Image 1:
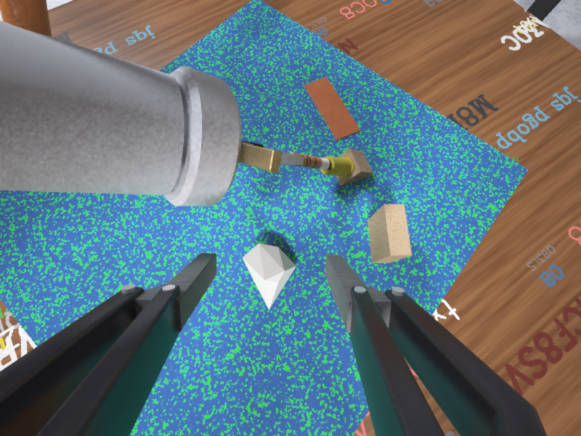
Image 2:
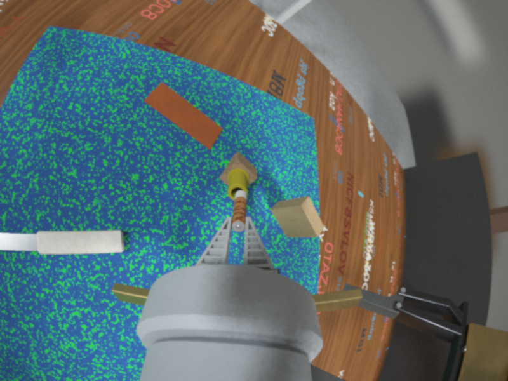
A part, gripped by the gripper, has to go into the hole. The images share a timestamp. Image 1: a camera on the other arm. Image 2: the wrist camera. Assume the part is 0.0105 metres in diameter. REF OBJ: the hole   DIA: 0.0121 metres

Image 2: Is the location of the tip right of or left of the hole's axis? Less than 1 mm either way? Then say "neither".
right
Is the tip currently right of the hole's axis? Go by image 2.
yes
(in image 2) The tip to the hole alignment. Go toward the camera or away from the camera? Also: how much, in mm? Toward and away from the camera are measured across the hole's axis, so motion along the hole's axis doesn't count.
away, 1.5 mm
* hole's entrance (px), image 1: [326, 165]
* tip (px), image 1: [325, 164]
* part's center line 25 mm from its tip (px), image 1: [306, 161]
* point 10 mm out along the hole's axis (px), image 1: [320, 164]
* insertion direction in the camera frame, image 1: [0.74, -0.07, 0.67]
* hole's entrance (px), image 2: [237, 193]
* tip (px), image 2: [241, 195]
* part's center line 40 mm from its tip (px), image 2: [238, 223]
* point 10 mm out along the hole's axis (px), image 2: [237, 199]
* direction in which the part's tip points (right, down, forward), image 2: [0.00, -0.49, 0.87]
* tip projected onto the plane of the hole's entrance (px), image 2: [241, 191]
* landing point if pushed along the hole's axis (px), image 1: [329, 164]
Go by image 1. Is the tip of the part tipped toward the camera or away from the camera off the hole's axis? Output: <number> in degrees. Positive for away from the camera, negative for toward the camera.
-2.1
